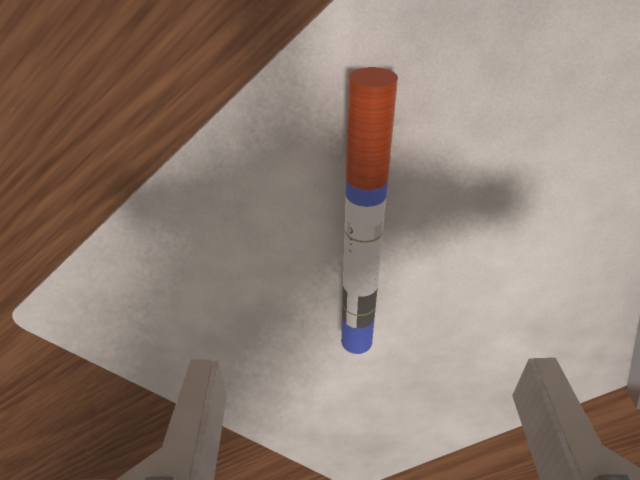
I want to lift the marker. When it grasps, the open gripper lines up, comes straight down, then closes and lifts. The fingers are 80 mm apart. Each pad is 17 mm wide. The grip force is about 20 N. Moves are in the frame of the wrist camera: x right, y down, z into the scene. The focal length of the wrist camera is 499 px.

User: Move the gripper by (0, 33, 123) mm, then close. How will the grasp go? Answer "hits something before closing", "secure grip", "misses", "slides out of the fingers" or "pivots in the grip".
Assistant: misses

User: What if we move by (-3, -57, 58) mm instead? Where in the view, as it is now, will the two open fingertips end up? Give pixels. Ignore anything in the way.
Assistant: (244, 188) and (451, 187)

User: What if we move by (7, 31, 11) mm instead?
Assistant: (255, 474) and (529, 473)

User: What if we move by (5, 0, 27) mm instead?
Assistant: (256, 355) and (502, 353)

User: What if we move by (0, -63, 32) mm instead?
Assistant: (241, 162) and (480, 161)

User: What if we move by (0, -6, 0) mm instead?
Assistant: (222, 356) and (519, 355)

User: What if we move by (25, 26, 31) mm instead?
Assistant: (316, 429) and (557, 428)

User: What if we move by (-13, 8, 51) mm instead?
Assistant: (213, 362) and (428, 361)

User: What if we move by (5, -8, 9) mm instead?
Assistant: (247, 343) and (524, 341)
